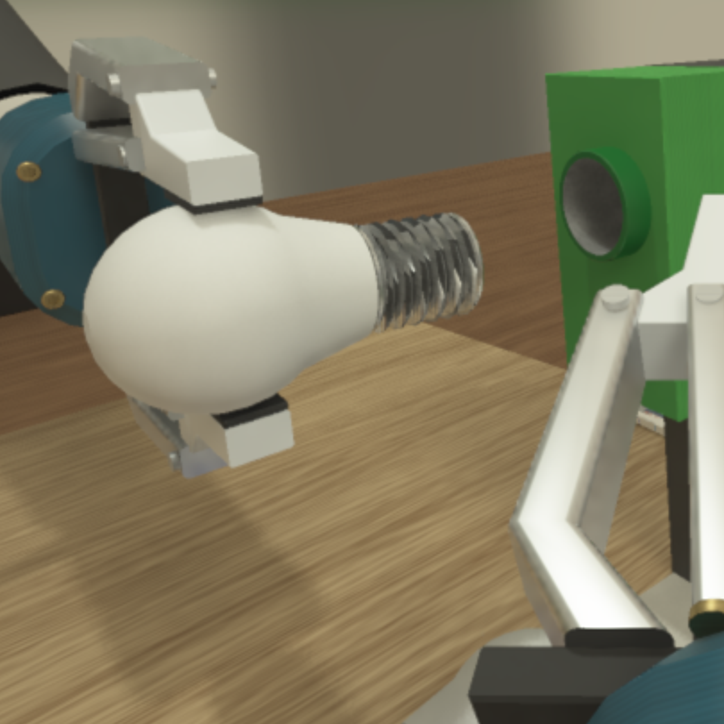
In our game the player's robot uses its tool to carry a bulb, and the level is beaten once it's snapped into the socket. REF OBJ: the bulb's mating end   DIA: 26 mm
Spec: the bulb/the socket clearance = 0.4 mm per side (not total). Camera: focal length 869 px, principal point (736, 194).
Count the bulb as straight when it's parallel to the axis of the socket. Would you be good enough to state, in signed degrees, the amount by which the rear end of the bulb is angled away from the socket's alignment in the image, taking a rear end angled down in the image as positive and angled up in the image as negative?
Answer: -3°
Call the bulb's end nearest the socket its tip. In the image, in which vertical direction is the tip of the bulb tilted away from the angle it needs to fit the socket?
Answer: Down
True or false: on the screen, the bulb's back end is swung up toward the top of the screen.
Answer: True
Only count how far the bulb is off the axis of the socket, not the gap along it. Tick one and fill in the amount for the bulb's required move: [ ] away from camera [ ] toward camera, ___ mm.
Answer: Toward camera, 7 mm
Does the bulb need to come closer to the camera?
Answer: Yes.
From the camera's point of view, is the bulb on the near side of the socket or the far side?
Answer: The far side.
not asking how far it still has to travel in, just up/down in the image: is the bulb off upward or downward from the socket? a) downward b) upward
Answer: a
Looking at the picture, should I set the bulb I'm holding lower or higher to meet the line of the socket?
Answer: higher
